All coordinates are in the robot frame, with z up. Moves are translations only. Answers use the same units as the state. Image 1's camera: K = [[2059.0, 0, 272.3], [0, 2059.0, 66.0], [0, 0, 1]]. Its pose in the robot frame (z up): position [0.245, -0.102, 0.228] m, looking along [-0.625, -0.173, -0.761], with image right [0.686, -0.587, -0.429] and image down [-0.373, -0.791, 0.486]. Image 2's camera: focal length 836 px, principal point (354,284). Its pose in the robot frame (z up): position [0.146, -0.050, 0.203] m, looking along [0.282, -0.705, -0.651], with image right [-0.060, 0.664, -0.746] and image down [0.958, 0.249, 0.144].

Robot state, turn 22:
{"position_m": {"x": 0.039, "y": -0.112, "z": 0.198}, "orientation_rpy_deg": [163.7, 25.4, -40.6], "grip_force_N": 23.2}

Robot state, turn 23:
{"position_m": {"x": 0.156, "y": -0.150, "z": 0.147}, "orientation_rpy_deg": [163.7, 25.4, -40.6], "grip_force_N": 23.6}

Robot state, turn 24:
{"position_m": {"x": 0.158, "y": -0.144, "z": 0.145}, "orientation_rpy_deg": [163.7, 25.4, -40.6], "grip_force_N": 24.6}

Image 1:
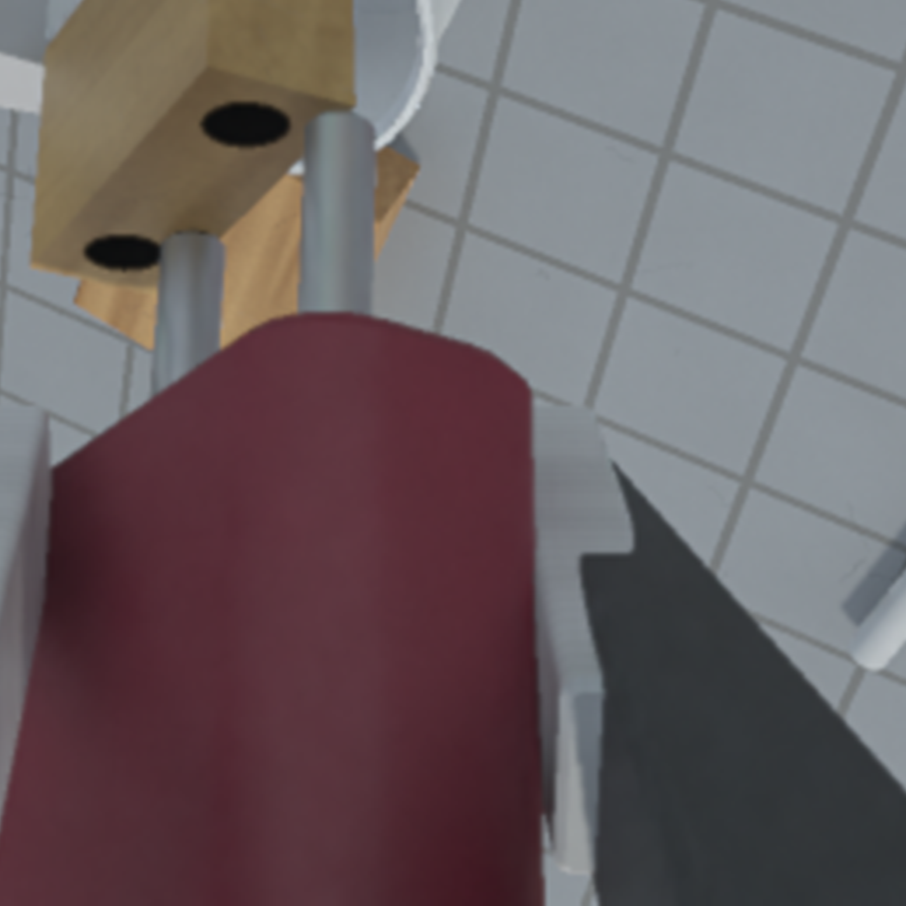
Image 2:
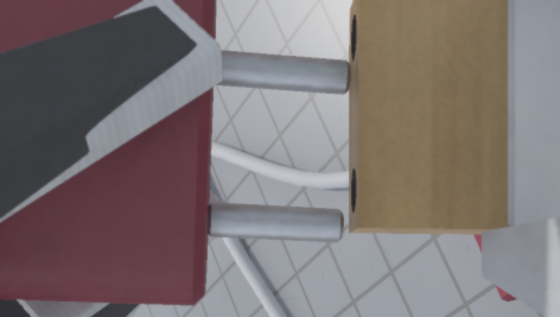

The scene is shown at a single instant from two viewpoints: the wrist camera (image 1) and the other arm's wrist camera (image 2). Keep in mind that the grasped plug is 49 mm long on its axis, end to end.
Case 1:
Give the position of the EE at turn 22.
{"x": 0.039, "y": -0.112, "z": 0.198}
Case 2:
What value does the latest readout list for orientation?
[163.7, 25.4, -40.6]
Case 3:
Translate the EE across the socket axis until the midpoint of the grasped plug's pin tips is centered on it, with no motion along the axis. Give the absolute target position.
{"x": 0.153, "y": -0.142, "z": 0.147}
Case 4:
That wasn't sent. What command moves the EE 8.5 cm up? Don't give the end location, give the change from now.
{"x": 0.000, "y": 0.000, "z": 0.085}
